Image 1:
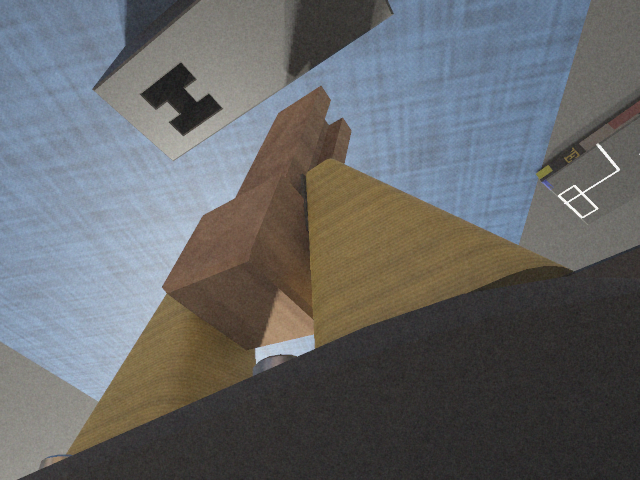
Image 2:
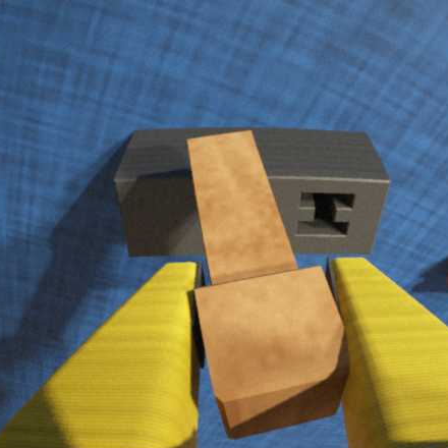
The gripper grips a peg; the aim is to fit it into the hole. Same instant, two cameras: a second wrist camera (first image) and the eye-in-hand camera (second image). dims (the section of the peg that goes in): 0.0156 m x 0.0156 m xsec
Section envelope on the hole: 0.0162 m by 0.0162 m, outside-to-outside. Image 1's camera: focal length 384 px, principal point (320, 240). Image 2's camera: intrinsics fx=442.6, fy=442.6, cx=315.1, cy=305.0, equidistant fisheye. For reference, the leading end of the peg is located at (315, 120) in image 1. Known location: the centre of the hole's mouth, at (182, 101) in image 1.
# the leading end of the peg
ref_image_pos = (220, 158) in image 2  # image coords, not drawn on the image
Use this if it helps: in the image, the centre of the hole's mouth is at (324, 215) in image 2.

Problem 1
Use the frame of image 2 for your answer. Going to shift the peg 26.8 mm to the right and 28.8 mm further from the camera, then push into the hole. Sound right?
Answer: Not yet. Swing the peg's tail end 9° to the left and 9° nearer to the camera, pivoting on its tip. Roll it 3° clockwise, as seen from its tail end. Then make that move, and guide it straight in.
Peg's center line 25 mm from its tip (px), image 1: (297, 169)
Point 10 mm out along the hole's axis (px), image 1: (175, 118)
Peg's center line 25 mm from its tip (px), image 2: (237, 226)
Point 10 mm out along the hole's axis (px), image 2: (329, 235)
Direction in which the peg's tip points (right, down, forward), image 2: [-0.29, -0.81, 0.50]
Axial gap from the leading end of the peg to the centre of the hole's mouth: 7.2 mm
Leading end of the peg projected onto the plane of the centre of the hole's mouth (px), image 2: (221, 145)
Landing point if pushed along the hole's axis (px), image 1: (314, 108)

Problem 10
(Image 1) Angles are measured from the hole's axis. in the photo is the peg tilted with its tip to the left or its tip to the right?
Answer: right

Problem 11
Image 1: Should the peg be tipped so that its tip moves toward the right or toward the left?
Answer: Its tip should move toward the left.
